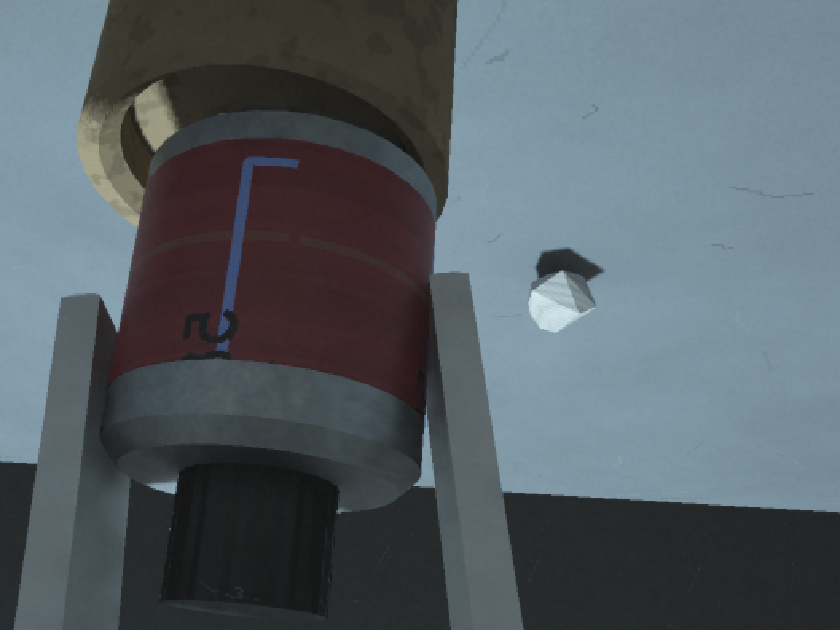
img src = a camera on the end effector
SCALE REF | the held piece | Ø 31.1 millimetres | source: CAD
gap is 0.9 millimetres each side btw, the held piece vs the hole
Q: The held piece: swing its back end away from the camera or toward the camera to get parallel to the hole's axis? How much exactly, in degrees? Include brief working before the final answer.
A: If it were straight, the held piece would be seen about 55° from end-on
It's seen about 58° from end-on
Its back end leans 58 - 55 = 3° away from the camera, so its leading end points toward the camera
So: toward, 3 deg
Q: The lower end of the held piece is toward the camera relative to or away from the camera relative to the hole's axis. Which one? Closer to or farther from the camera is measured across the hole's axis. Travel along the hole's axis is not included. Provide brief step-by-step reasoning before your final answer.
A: Leading end at [295, 186], hole at [264, 183]
Gap along the axis ≈ 1.7 mm
Pushed straight in, it lands at [296, 173]
Its miss has a component of 14.9 px toward the camera
Scale that way ≈ 5.29 px/mm
Offset = 14.9 / 5.29 = 2.8 mm
So: toward
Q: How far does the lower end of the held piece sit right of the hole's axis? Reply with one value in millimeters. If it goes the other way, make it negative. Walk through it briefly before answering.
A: Leading end at [295, 186], hole at [264, 183]
Gap along the axis ≈ 1.7 mm
Pushed straight in, it lands at [296, 173]
Its miss has a component of 30.9 px right
Scale that way ≈ 8.99 px/mm
Offset = 30.9 / 8.99 = 3.4 mm
So: 3.4
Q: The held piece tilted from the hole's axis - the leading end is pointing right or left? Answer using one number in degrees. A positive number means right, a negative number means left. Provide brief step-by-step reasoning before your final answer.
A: Leading end at [295, 186]
30 mm back along its center line: [263, 449]
If it were straight, that would be at [260, 445]
The difference has a component of 3.3 px right
At about 10.3 px/mm, that's 3.3 / 10.3 = 0.3 mm
Its back end leans asin(0.3 / 30) = 1° that way, so its leading end points left
So: -1
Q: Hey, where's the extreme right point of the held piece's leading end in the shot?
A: [415, 204]
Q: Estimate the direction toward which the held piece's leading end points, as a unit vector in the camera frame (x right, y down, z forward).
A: [0.09, -0.94, 0.33]
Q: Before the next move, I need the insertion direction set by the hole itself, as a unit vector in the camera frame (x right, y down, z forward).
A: [0.09, -0.92, 0.37]
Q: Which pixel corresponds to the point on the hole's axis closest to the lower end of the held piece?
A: [262, 195]
